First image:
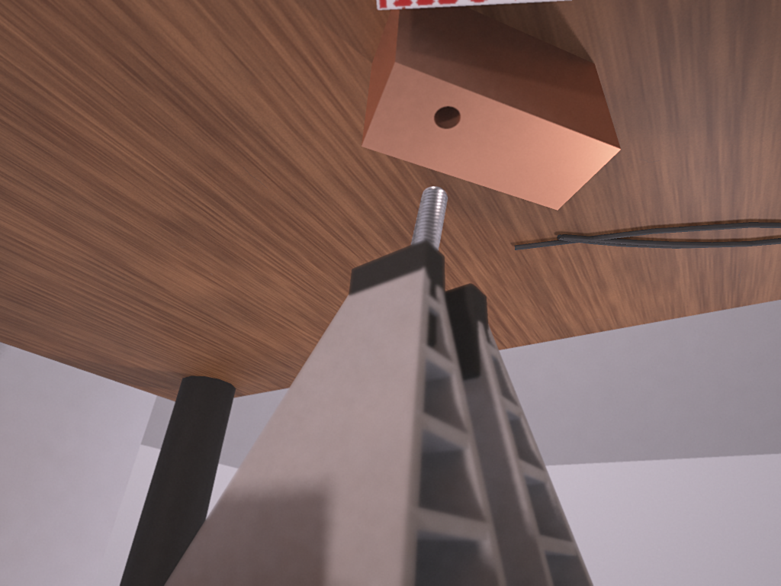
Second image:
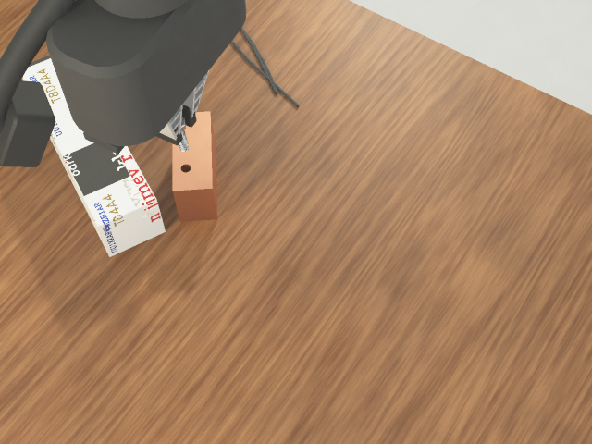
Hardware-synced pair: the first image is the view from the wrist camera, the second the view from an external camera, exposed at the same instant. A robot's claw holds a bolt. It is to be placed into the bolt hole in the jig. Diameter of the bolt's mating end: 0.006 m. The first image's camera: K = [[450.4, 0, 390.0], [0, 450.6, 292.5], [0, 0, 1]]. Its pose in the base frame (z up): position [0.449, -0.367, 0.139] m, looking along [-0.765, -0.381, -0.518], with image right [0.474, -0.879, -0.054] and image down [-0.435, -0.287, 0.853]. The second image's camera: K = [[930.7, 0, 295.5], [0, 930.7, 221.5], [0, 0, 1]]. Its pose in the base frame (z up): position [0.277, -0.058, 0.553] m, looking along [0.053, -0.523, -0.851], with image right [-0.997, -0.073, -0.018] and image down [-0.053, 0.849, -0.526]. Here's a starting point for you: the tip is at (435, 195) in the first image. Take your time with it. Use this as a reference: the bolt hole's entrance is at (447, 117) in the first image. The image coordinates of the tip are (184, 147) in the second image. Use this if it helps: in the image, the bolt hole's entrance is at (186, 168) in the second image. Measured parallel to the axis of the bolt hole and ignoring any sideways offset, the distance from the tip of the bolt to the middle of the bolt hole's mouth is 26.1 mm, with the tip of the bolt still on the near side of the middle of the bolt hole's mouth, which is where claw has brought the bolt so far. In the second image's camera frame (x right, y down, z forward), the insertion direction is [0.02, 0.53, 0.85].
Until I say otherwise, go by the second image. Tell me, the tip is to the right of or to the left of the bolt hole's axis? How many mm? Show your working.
Tip at (184, 147), bolt hole at (186, 168)
Gap along the axis ≈ 26.1 mm
Pushed straight in, it lands at (189, 170)
Its miss has a component of 2.5 px to the right
Scale that way ≈ 1.49 px/mm
Offset = 2.5 / 1.49 = 1.7 mm
=> 1.7 mm right
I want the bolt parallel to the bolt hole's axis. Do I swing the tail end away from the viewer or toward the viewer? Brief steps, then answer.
Tip at (184, 147)
10 mm back along its center line: (182, 140)
If it were straight, that would be at (182, 138)
The difference has a component of 1.9 px toward the viewer
At about 1.25 px/mm, that's 1.9 / 1.25 = 1.5 mm
Its tail end leans asin(1.5 / 10) = 9° that way, so its tip points away from the viewer
=> Away
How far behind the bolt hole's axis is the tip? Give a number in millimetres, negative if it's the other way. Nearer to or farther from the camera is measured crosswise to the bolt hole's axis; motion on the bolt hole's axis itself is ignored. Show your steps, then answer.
The second image: tip at (184, 147), bolt hole at (186, 168)
The first image: tip at (435, 195), bolt hole at (447, 117)
Let g be the gap along the axis, d the offset away from the second image's camera, and s the offset to the right in the second image
s ≈ 1.7 mm
In the second image it looks 13.1 mm out along the axis: 0.58 g + 0.81 d = 13.1
In the first image it looks -3.1 mm across the axis (right is positive): 0.95 d - 0.31 s = -3.1
Solving: g = 26.4 mm, d = -2.7 mm
=> -2.7
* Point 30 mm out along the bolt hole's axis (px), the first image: (448, 205)
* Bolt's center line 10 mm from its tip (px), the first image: (428, 226)
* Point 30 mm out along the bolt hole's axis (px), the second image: (180, 141)
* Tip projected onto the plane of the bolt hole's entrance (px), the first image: (435, 121)
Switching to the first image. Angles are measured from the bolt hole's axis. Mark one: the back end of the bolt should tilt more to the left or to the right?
right
